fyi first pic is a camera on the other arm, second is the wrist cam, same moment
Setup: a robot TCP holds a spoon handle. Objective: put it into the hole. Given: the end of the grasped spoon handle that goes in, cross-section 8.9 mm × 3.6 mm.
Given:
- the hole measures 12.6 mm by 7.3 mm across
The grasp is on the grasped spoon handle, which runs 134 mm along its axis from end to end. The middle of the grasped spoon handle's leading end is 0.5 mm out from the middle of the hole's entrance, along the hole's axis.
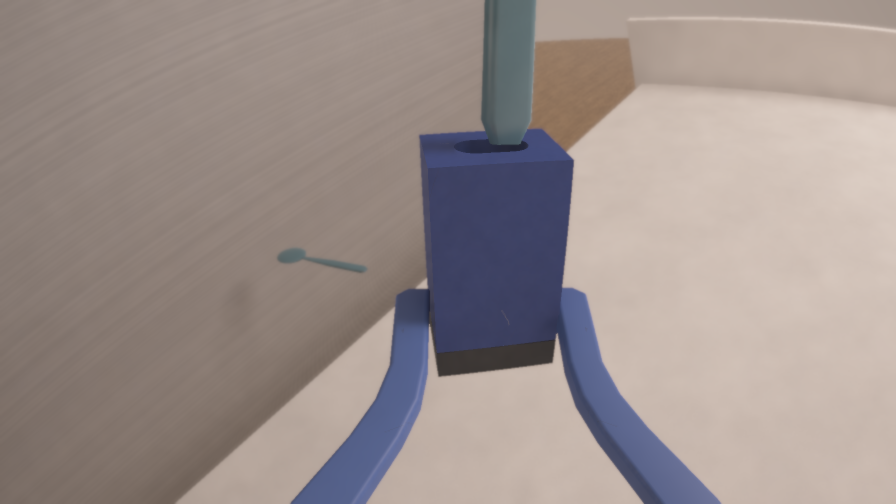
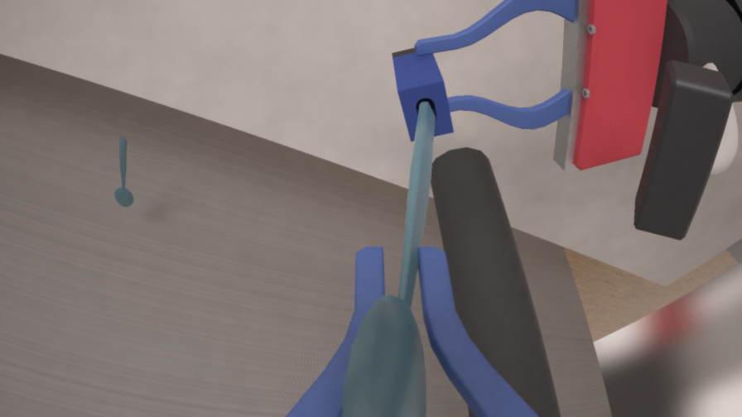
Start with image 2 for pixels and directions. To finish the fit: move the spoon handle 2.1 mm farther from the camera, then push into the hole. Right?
No. Swing the spoon handle's tail end 8.7° right and 4.2° farther from the camera, pivoting on its leading end. Turn it 13.4° clockwise, as seen from its tail end. Then make that move, and slide it straight in.
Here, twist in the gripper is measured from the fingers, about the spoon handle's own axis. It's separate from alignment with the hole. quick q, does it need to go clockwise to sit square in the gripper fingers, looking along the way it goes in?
yes
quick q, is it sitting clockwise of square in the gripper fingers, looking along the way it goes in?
no
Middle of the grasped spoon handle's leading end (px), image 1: (505, 143)
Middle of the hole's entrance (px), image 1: (491, 145)
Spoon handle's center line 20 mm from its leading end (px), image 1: (510, 23)
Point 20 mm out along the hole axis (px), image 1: (491, 26)
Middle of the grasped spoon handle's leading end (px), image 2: (427, 107)
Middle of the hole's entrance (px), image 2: (426, 112)
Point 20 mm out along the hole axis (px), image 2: (433, 139)
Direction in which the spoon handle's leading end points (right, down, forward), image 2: [0.16, -0.63, 0.76]
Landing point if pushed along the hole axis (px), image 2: (427, 107)
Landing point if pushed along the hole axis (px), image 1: (505, 146)
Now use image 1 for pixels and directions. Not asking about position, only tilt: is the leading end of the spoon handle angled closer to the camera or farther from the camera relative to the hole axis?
Closer
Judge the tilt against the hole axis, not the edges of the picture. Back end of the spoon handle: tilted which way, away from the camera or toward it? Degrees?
Away from the camera, 9.4°
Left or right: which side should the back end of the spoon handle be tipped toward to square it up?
Left
